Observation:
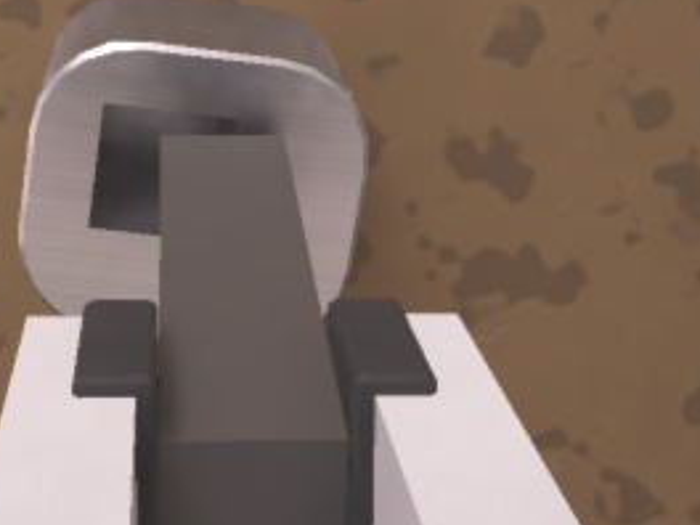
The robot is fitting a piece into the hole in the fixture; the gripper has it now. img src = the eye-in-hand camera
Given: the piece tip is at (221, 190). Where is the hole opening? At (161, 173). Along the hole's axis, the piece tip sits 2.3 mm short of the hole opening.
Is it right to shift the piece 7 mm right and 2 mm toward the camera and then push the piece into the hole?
No. That move goes the wrong way. Tilt the piece's back end 5° toward the camera, pivoting on its tip. Roll it 8° clockwise, as seen from its back end. Shift the piece 7 mm left and 2 mm toward the camera. Then slide it straight in.
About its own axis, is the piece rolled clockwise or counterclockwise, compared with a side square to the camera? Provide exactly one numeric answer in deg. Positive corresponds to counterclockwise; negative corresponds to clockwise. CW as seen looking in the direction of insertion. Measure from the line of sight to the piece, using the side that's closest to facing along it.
-5
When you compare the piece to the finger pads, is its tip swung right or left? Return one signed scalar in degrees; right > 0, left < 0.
0
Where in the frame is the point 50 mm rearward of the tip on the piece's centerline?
(249, 498)
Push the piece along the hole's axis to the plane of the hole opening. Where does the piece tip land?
(221, 183)
